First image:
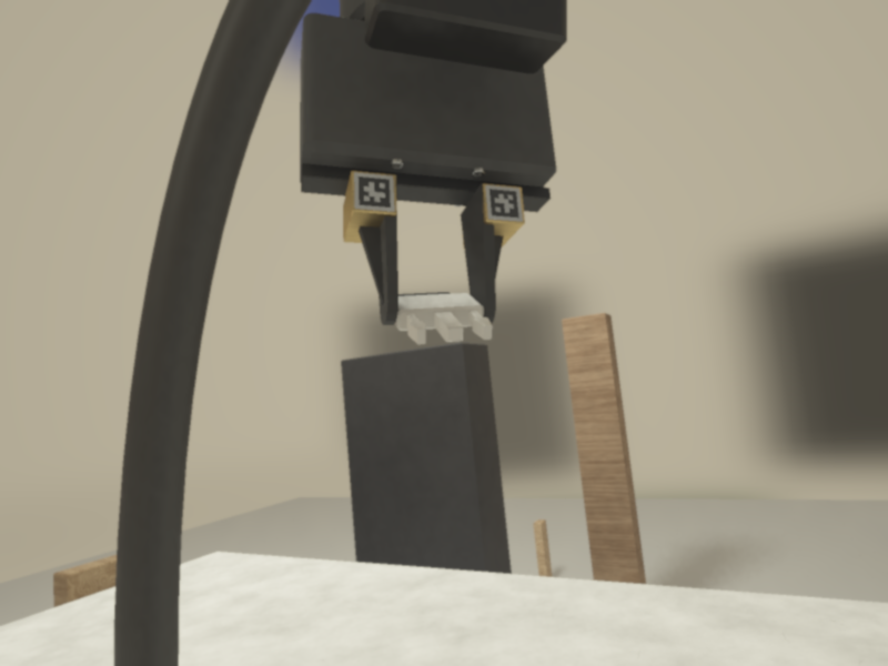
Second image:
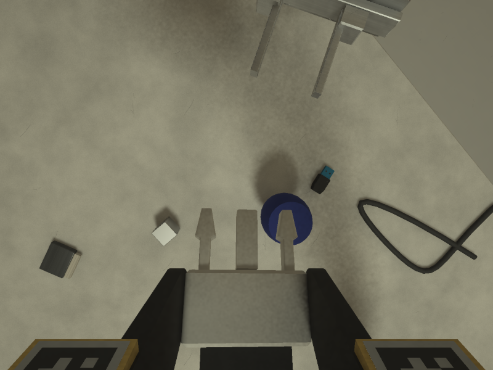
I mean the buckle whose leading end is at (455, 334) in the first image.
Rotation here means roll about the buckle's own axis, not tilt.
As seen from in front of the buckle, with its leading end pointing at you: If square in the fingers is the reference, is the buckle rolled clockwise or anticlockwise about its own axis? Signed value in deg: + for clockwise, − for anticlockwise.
-5
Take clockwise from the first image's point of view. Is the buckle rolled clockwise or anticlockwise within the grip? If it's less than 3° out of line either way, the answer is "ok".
anticlockwise
